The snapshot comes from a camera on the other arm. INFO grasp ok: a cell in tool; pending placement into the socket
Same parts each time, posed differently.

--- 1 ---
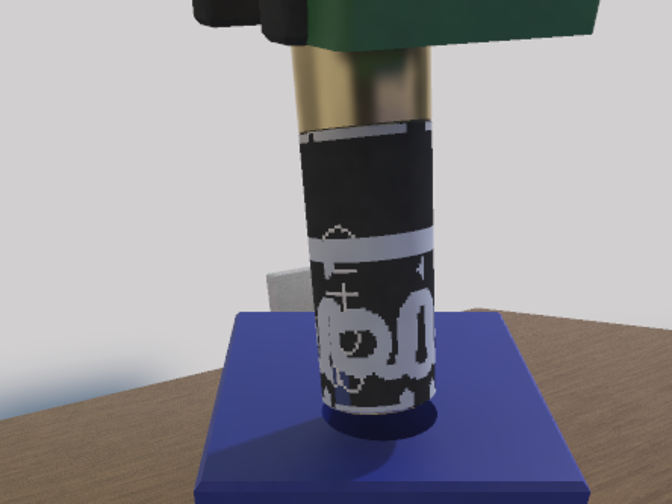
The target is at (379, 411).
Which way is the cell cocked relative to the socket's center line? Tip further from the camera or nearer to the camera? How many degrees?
Nearer, 10 degrees

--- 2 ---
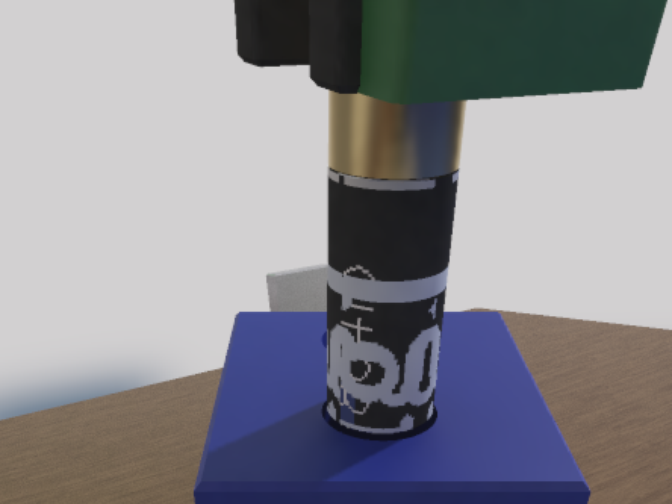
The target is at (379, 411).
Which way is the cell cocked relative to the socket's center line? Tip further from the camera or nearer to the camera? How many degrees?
0 degrees

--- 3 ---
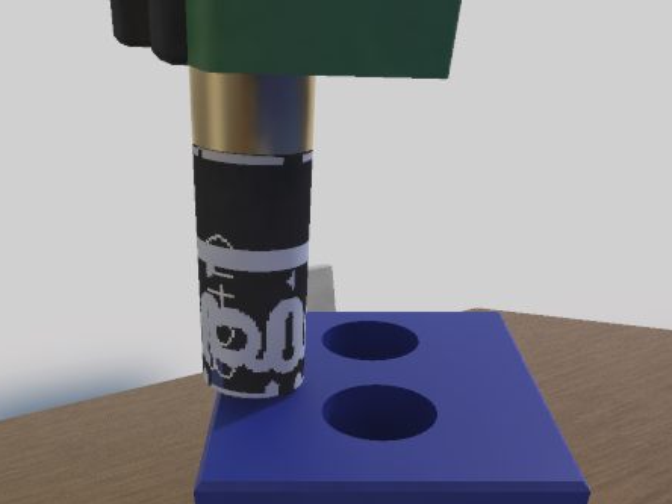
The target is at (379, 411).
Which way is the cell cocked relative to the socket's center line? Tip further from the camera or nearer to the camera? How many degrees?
Nearer, 2 degrees

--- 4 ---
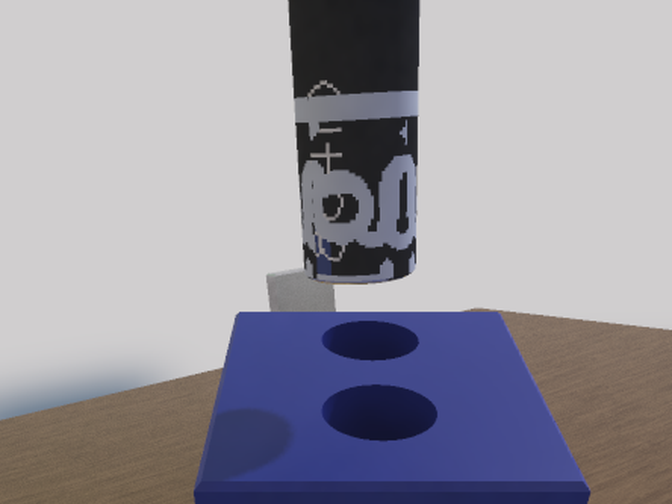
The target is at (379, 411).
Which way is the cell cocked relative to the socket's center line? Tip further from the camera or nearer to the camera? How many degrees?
Nearer, 8 degrees

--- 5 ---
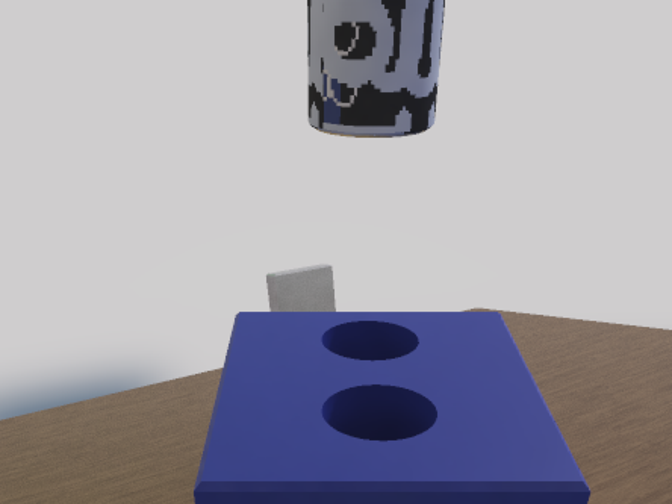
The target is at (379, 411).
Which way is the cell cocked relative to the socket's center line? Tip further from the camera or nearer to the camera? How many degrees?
0 degrees
